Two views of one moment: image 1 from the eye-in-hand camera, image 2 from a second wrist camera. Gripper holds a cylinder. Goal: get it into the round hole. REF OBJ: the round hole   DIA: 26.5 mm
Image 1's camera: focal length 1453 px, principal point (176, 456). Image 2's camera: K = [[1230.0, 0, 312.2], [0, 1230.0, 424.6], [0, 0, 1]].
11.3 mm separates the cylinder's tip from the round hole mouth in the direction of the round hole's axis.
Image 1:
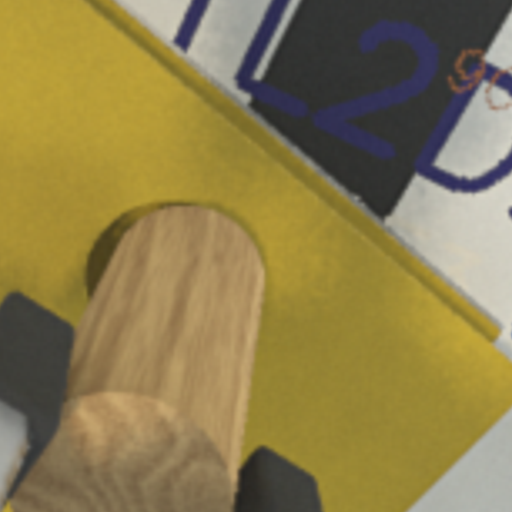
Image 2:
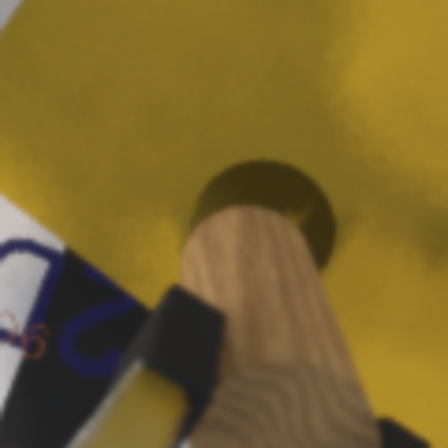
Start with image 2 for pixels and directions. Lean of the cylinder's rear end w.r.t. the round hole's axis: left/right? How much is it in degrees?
6° right
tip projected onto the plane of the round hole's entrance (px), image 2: (249, 252)
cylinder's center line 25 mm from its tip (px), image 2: (256, 316)
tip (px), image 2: (246, 270)
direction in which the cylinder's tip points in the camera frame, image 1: [0.10, -0.41, 0.91]
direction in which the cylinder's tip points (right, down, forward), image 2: [-0.11, -0.40, 0.91]
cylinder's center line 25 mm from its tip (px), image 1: (169, 336)
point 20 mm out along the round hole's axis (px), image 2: (259, 263)
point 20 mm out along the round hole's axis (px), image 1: (169, 324)
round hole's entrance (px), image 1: (168, 283)
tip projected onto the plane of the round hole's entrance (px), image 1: (185, 260)
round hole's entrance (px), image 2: (263, 232)
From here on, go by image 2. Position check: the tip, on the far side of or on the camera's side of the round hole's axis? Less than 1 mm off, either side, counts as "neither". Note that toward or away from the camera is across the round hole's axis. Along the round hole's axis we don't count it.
far side
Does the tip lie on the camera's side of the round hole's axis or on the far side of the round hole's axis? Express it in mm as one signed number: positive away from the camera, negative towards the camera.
4.2
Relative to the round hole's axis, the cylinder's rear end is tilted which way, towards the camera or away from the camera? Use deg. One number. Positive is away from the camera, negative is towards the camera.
-1
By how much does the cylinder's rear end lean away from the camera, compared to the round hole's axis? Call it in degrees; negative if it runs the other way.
-1
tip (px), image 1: (186, 281)
